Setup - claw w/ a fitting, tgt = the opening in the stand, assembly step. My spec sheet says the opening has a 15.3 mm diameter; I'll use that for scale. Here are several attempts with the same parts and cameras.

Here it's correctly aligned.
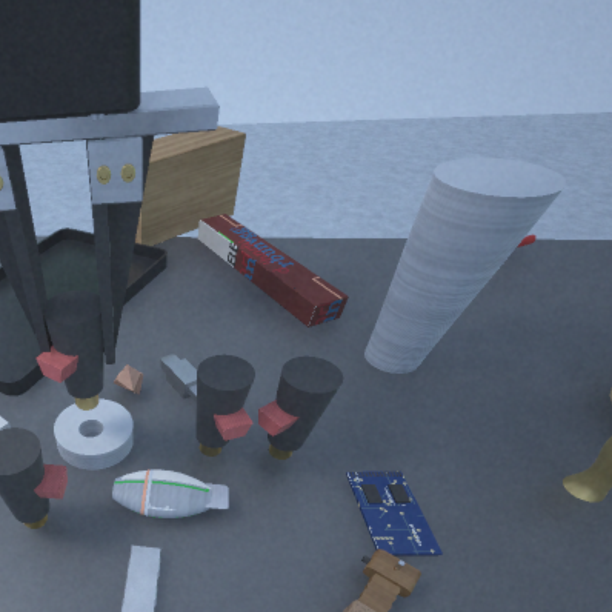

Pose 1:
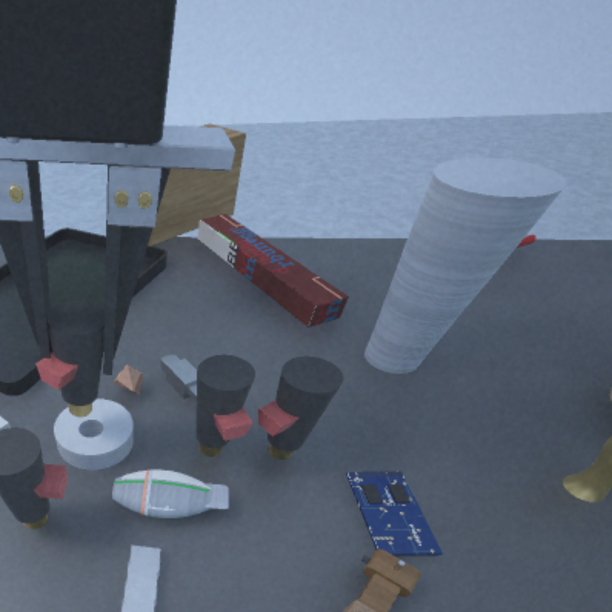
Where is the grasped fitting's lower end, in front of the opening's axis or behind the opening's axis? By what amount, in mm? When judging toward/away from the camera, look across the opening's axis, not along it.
1 mm behind
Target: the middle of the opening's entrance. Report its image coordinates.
(91,428)

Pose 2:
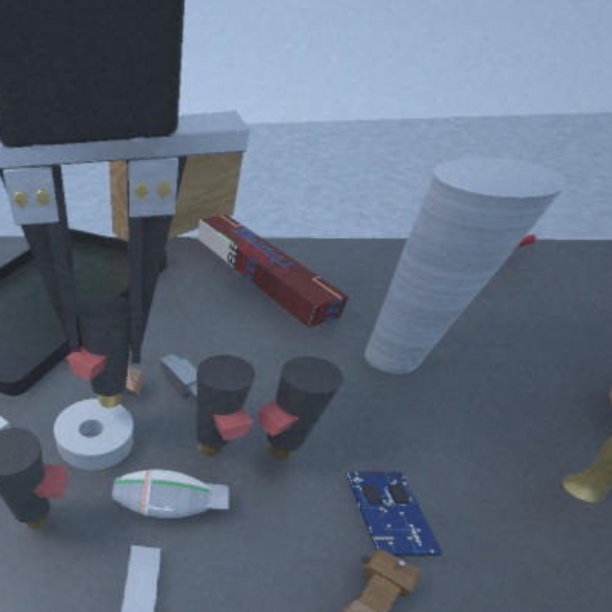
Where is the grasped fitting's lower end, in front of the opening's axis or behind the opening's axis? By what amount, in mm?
9 mm behind
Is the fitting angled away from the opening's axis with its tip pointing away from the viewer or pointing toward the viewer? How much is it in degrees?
1° toward
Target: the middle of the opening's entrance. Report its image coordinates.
(91,428)

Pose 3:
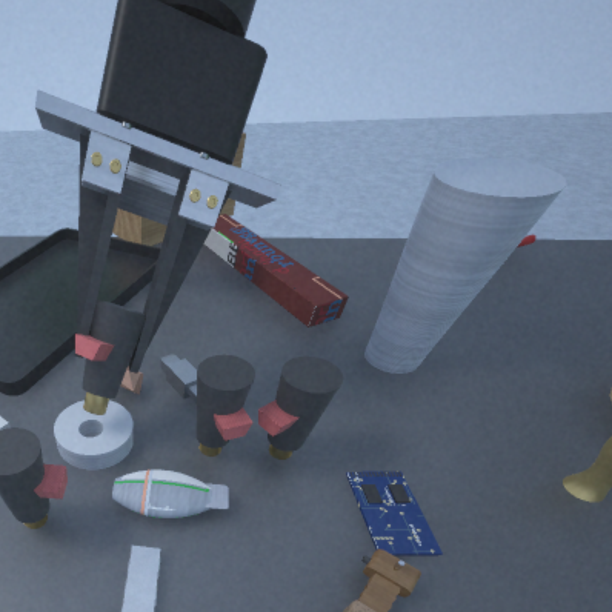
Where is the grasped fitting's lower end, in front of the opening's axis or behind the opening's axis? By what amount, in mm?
1 mm in front
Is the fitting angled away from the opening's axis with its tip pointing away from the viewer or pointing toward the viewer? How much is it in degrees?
24° toward
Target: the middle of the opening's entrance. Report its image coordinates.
(91,428)

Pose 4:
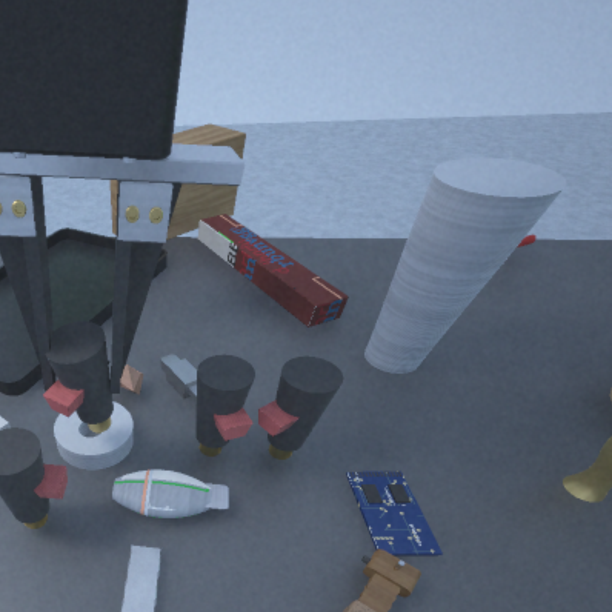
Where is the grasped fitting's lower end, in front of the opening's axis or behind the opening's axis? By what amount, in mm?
10 mm in front
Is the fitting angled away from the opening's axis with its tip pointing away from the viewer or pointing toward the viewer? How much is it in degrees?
4° away
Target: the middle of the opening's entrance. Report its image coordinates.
(91,428)

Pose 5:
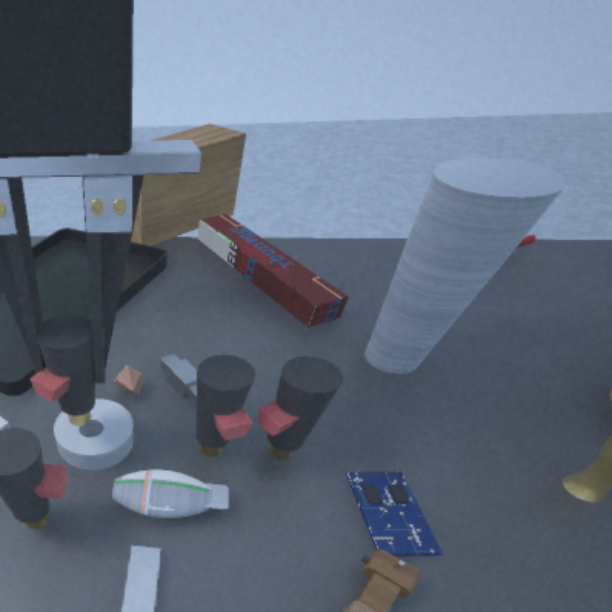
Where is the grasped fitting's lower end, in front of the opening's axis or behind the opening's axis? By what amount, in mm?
1 mm behind
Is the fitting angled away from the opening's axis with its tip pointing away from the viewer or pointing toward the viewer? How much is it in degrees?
0°
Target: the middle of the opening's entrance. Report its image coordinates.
(91,428)

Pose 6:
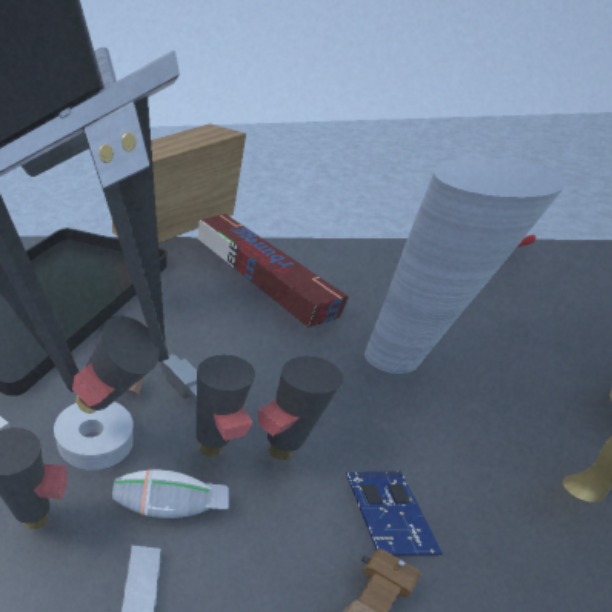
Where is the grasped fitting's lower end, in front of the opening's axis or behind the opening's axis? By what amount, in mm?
1 mm in front
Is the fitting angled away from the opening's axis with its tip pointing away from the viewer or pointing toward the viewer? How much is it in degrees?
24° away
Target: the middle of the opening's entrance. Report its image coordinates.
(91,428)
